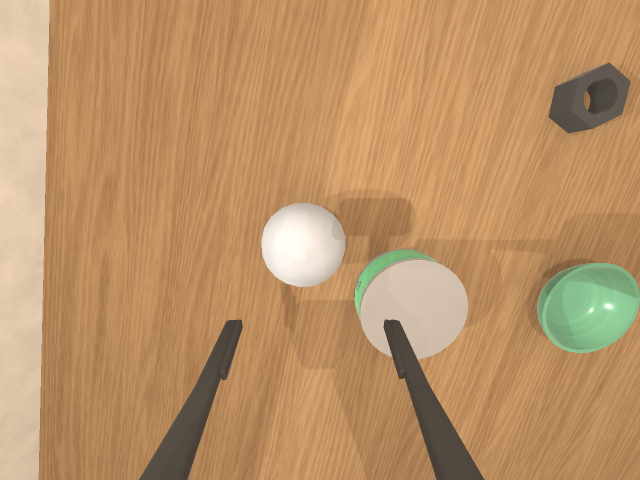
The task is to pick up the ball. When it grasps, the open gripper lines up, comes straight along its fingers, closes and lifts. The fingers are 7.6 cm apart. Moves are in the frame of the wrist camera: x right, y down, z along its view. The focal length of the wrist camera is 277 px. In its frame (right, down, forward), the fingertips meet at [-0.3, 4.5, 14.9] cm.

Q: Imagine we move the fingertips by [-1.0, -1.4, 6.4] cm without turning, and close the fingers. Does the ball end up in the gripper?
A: No.
